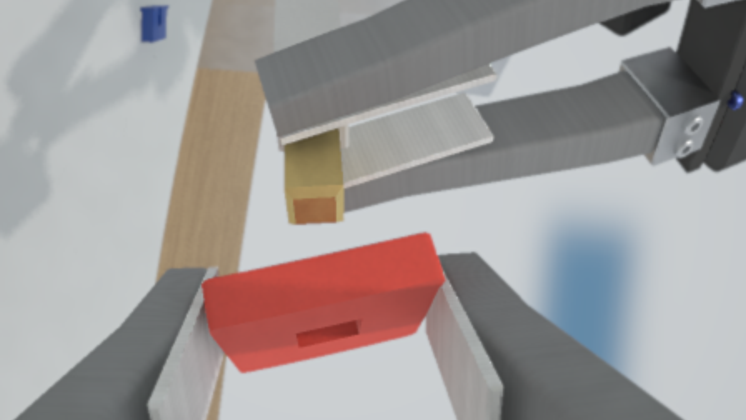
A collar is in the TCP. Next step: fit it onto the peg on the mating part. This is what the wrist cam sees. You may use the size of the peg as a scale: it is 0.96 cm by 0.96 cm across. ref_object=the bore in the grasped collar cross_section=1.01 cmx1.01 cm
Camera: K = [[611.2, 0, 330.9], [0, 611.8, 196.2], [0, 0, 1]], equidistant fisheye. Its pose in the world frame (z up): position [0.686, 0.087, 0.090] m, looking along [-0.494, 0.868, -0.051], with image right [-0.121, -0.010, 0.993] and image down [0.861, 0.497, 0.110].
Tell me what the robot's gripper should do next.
Swing the collar's rear end 11 degrees left and 13 degrees closer to the camera, pivoting on its leading end. Move the collar 5 mm closer to the camera. Then guide it straight on.
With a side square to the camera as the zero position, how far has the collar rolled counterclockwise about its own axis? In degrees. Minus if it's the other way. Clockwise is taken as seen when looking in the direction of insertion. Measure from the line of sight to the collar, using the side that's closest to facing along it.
-3
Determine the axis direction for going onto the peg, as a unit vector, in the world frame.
[-0.97, 0.17, -0.16]
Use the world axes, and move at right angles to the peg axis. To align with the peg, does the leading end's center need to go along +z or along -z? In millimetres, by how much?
0 mm
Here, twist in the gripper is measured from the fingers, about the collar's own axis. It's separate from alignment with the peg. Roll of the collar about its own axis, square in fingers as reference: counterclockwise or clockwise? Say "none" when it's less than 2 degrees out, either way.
none
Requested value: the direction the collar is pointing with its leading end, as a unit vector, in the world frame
[-0.94, -0.05, -0.35]
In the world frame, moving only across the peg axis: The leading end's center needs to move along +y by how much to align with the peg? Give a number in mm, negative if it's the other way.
-5
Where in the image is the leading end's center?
x=318, y=291
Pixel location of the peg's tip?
x=315, y=211
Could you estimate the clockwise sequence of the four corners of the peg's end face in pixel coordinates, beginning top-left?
x=292, y=199, x=335, y=196, x=336, y=222, x=295, y=225
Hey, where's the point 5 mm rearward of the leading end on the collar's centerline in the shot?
x=326, y=321
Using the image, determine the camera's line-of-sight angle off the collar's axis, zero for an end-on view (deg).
73 degrees
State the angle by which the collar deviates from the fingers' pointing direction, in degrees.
50 degrees
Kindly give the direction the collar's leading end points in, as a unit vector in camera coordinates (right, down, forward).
[-0.23, -0.87, 0.43]
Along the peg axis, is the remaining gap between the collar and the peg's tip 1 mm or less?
no
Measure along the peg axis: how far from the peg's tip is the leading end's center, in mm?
12 mm
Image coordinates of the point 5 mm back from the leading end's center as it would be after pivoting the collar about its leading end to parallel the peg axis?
x=320, y=319
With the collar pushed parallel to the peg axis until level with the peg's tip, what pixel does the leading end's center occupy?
x=316, y=230
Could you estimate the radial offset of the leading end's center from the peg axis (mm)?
5 mm
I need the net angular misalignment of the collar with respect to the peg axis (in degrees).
17 degrees
